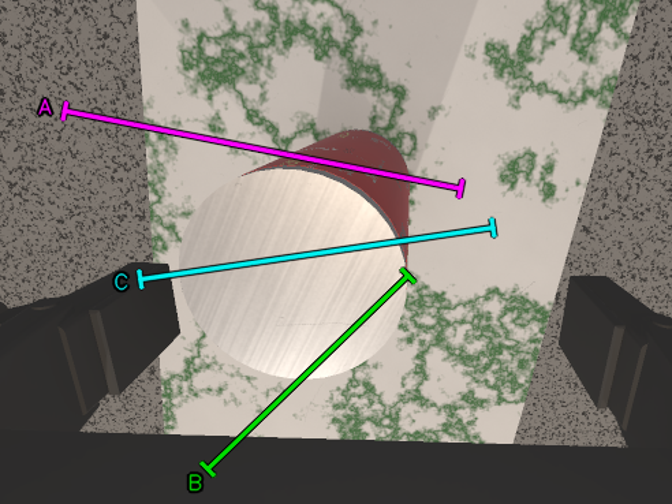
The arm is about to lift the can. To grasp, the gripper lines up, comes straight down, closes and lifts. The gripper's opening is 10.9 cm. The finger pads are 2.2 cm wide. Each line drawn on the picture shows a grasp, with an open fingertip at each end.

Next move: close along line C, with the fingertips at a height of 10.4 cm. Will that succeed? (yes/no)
yes
